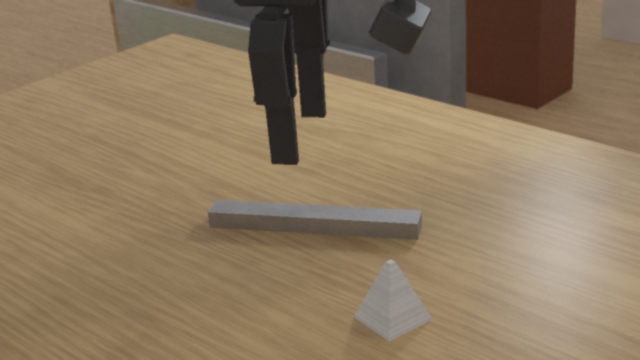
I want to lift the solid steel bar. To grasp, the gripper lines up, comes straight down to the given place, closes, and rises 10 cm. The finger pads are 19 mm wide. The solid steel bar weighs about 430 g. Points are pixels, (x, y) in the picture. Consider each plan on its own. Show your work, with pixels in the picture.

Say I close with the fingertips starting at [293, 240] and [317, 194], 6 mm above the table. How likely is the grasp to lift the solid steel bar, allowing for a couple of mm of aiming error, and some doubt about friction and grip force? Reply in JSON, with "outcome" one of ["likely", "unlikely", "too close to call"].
Way in: clear.
The fingers overlap it by 8 mm from their tips.
Width at the pads: 22 mm
Once gripped, the pads press on it head-on.
Weight: about 430 g
Center of mass: [313, 219], 8 mm horizontally from the middle of where it's gripped
The pads can hold that.
Answer: {"outcome": "likely"}

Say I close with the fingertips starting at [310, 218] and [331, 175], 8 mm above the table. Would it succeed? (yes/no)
Way in: a finger hits the solid steel bar at [321, 212].
Answer: no

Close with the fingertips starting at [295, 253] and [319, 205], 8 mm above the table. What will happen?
Way in: clear.
The fingers overlap it by 6 mm from their tips.
Width at the pads: 21 mm
Once gripped, the pads press on it head-on.
Weight: about 430 g
Center of mass: [313, 219], 1 mm horizontally from the middle of where it's gripped
The pads can hold that.
Answer: It's held firmly, and lifts cleanly.

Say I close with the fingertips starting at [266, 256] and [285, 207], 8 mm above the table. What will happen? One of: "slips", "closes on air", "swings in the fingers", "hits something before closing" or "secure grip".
Way in: clear.
The fingers overlap it by 7 mm from their tips.
Width at the pads: 23 mm
Once gripped, the pads press on it head-on.
Weight: about 430 g
Center of mass: [313, 219], 27 mm horizontally from the middle of where it's gripped
The pads can hold that.
Answer: secure grip

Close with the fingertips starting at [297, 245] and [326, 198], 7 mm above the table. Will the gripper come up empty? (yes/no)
Way in: clear.
The fingers overlap it by 8 mm from their tips.
Width at the pads: 22 mm
Once gripped, the pads press on it head-on.
Weight: about 430 g
Center of mass: [313, 219], 0 mm horizontally from the middle of where it's gripped
The pads can hold that.
Answer: no

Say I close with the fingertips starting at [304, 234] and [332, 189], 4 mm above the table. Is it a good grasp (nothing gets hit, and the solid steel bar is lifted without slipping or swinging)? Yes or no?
Way in: clear.
The fingers overlap it by 10 mm from their tips.
Width at the pads: 21 mm
Once gripped, the pads press on it head-on.
Weight: about 430 g
Center of mass: [313, 219], 2 mm horizontally from the middle of where it's gripped
The pads can hold that.
Answer: Yes
